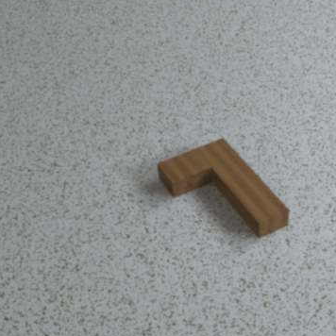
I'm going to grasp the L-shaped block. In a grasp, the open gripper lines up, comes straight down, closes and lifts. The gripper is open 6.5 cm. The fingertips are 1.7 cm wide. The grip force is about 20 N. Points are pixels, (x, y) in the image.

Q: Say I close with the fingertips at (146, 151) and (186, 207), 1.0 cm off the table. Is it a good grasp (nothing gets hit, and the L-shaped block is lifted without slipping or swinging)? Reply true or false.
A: true
